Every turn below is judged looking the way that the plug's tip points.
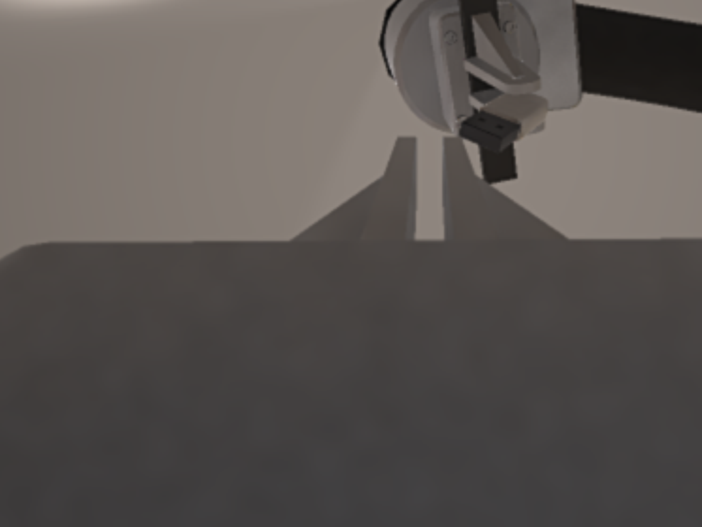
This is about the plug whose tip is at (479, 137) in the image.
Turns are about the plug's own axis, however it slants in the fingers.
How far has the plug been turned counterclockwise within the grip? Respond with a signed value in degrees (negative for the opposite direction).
20
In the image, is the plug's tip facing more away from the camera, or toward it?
toward
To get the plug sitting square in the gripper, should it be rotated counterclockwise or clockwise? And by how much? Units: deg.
clockwise, 20 degrees
